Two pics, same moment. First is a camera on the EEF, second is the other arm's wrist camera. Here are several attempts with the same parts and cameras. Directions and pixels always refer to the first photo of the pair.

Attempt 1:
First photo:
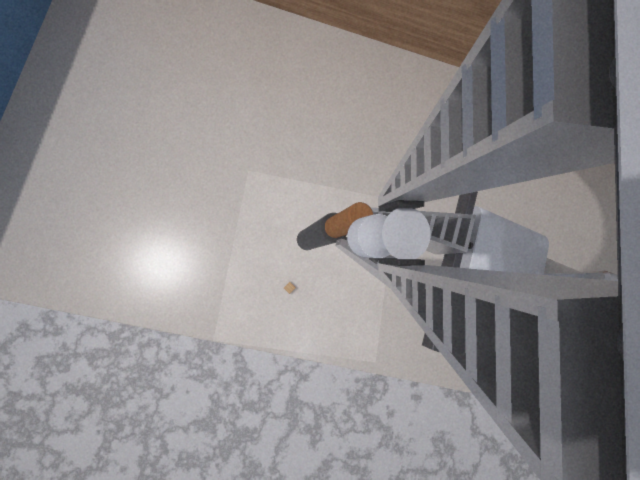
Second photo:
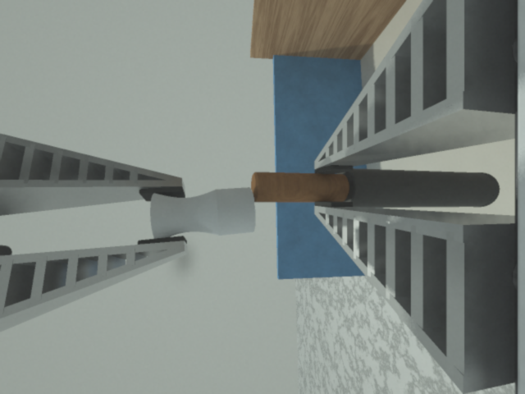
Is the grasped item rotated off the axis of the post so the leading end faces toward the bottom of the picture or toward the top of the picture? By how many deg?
up, 3°

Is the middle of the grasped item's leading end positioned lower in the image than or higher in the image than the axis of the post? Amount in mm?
lower, 12.2 mm
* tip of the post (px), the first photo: (361, 215)

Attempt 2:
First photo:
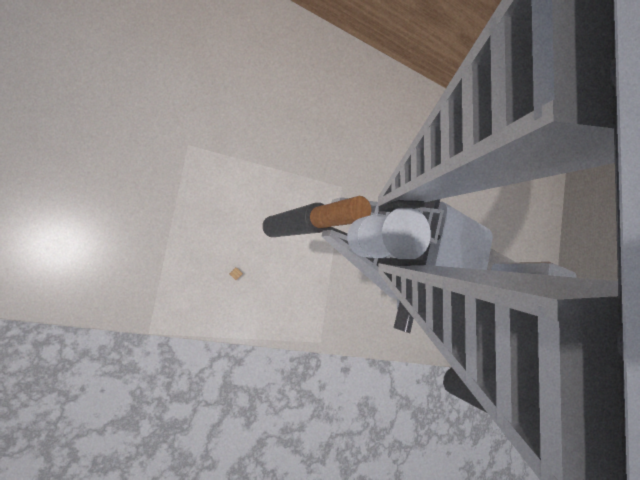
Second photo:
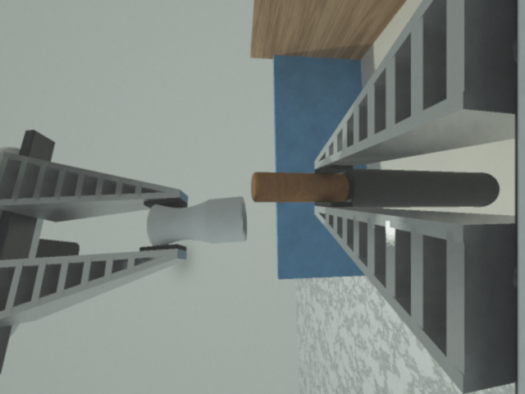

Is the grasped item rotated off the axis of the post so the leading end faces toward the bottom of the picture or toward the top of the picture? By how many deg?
down, 2°

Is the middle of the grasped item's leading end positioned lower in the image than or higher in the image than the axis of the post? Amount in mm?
lower, 15.8 mm

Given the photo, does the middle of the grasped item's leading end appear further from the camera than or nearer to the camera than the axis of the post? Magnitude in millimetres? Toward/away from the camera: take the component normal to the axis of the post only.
nearer, 3.2 mm
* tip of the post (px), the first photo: (361, 209)

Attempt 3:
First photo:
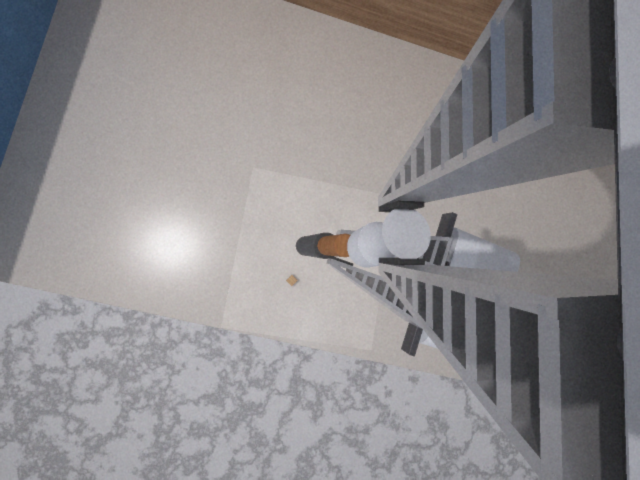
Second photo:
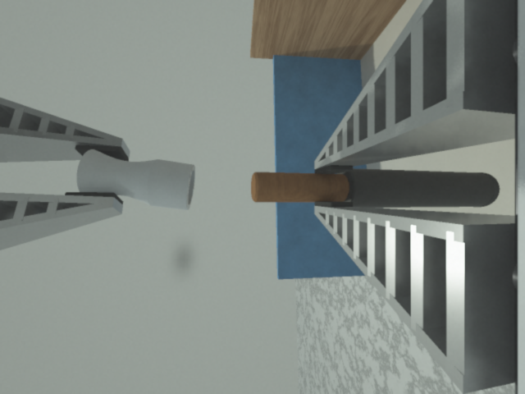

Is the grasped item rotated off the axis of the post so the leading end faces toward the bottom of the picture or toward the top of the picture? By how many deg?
down, 8°

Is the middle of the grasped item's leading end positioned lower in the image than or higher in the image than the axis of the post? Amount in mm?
lower, 1.3 mm

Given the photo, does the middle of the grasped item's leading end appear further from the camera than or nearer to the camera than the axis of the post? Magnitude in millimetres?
further, 1.5 mm
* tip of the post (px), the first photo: (346, 245)
